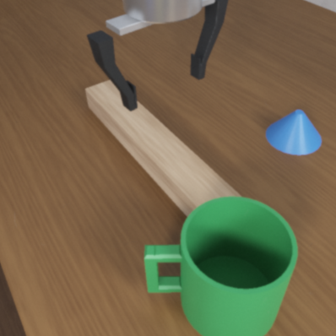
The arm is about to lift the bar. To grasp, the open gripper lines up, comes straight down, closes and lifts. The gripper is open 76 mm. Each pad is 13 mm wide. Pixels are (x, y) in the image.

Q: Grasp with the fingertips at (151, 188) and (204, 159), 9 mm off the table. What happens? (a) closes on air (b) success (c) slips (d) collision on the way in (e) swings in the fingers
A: b
